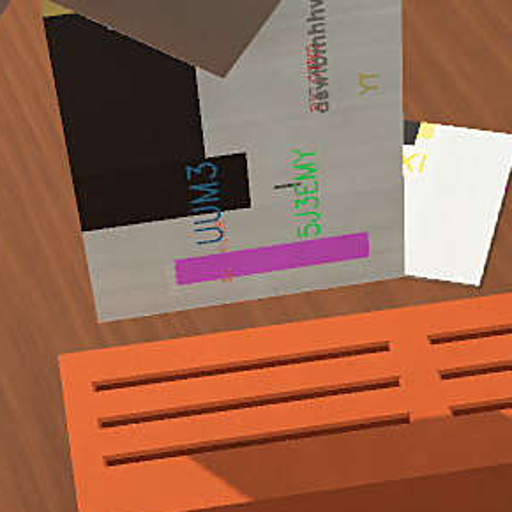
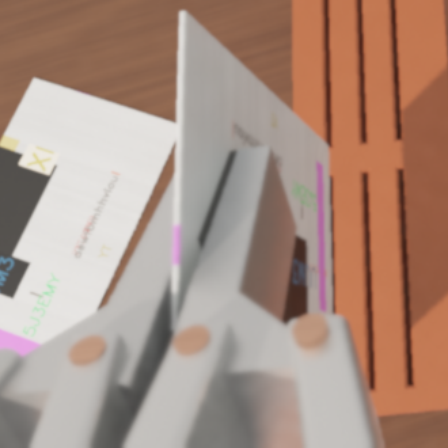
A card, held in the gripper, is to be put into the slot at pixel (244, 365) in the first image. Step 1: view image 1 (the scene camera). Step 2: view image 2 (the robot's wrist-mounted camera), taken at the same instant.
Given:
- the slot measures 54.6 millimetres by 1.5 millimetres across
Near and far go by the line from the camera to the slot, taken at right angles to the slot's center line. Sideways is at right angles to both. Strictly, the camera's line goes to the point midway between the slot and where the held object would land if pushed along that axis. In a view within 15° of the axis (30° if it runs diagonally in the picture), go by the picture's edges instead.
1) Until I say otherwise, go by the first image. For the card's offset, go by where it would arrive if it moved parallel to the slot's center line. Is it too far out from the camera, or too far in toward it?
Too far in toward the camera, 4.6 mm.
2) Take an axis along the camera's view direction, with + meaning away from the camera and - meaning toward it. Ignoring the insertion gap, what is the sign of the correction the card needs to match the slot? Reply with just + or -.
+
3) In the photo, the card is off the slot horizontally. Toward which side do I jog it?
The left side
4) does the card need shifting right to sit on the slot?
no
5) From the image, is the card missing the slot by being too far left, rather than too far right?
No
